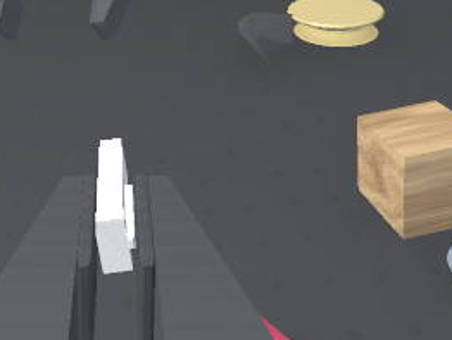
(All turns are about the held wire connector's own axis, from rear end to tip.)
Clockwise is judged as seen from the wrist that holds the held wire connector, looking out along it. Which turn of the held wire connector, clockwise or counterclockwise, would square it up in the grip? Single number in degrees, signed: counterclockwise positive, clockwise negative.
-9
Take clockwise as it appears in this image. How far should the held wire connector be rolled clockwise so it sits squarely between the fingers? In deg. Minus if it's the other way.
+9
